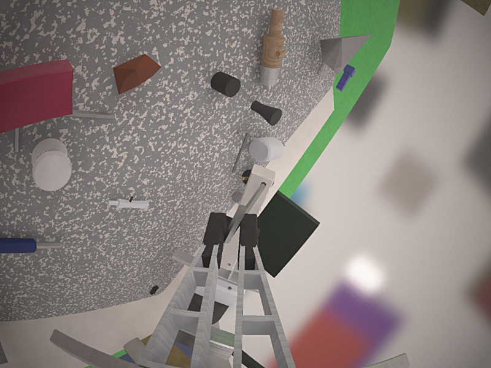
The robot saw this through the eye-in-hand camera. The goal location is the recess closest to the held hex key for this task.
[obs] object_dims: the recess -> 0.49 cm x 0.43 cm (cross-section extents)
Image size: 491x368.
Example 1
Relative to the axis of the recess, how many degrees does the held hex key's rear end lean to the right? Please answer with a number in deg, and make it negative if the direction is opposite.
-9.9
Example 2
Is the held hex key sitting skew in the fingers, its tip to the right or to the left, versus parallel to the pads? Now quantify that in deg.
19.2° right
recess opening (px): [263, 184]
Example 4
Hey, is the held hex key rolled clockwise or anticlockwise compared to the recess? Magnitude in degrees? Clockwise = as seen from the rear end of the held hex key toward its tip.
Hard to tell from this view: probably between 15.0° clockwise and 31.0° anticlockwise. A closer look or another angle would help.
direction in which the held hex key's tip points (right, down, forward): [0.33, -0.42, 0.85]
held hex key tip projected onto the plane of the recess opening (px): [263, 184]
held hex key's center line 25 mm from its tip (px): [252, 202]
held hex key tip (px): [263, 186]
